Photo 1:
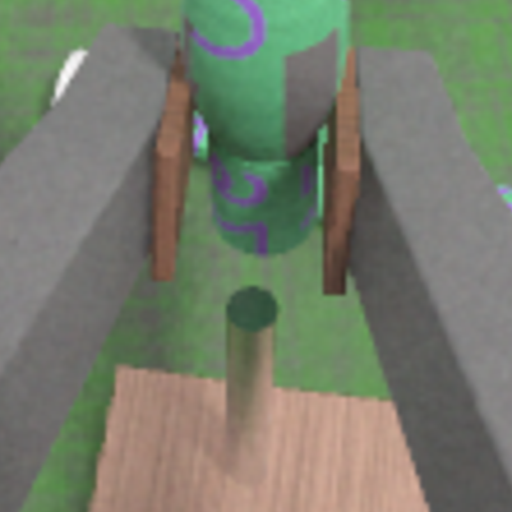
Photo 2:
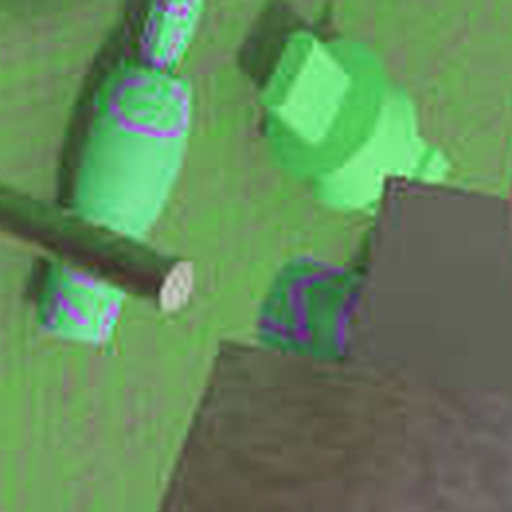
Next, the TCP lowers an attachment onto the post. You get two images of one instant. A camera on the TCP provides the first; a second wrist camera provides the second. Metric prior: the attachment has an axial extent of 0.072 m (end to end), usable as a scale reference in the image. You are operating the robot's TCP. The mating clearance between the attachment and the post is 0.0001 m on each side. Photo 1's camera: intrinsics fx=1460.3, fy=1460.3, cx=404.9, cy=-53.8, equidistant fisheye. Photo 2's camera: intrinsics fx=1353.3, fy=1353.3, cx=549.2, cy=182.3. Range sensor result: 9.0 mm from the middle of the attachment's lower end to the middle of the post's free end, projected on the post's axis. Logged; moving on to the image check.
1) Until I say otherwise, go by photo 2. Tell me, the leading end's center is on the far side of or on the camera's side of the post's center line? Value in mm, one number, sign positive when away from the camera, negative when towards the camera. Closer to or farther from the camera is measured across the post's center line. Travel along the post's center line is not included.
5.9

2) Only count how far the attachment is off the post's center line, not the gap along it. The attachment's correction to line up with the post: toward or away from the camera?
Toward

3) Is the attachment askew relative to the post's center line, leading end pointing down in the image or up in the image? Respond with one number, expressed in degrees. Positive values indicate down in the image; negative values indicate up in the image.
3

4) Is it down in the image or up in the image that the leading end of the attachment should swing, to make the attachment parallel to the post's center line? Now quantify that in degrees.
up, 3 deg

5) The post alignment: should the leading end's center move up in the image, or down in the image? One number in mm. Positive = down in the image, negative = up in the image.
2.7

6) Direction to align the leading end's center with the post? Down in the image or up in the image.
down
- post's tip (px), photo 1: (252, 308)
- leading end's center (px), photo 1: (264, 213)
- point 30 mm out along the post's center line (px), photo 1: (259, 148)
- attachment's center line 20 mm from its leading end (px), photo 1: (264, 90)
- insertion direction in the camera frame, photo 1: [-0.10, 0.68, 0.73]
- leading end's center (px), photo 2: (285, 303)
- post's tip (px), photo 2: (177, 286)
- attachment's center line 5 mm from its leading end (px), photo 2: (326, 318)
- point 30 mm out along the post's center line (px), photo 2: (431, 395)
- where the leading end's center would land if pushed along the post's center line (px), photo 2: (215, 273)
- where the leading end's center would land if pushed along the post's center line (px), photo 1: (262, 257)

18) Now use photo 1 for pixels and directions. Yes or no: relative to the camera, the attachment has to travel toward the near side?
Yes

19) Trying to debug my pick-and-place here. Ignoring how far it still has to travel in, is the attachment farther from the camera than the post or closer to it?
Farther
